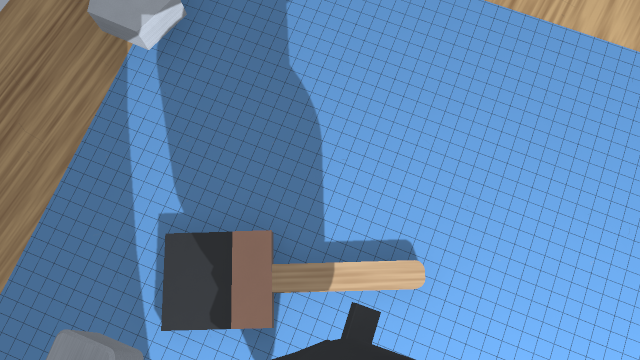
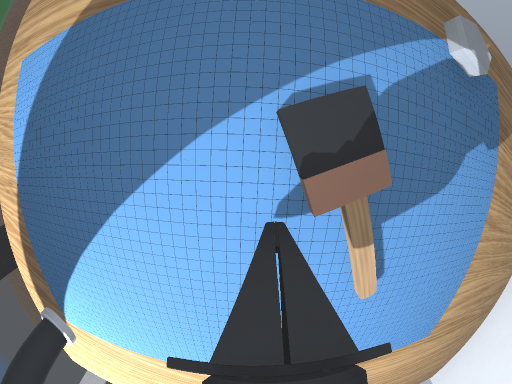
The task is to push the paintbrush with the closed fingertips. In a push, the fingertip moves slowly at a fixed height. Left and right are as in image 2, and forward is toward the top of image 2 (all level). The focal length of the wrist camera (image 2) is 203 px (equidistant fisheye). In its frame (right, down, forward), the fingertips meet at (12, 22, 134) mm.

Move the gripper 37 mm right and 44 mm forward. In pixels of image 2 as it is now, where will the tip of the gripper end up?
(332, 160)

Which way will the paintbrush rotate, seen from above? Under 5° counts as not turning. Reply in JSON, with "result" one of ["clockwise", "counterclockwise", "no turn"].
{"result": "clockwise"}

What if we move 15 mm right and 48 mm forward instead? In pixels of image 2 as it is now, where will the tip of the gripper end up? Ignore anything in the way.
(300, 152)

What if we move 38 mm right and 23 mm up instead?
(341, 238)
